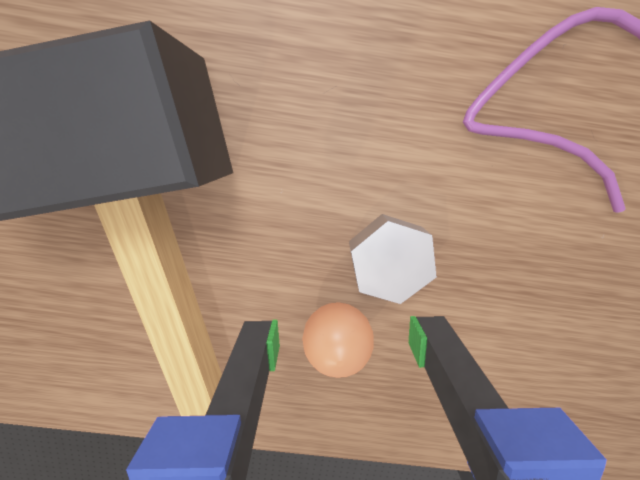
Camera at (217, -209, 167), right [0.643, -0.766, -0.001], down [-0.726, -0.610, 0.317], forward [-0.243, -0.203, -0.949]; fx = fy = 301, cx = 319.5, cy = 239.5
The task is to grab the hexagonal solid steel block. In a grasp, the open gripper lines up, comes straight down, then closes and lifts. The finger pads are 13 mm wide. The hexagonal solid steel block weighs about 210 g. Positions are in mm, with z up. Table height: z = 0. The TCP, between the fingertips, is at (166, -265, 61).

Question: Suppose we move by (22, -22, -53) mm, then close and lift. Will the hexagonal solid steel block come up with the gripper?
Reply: Yes

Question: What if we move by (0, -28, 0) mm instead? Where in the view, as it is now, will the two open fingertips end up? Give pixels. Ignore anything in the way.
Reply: (330, 368) and (454, 365)

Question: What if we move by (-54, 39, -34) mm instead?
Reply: (169, 319) and (268, 316)
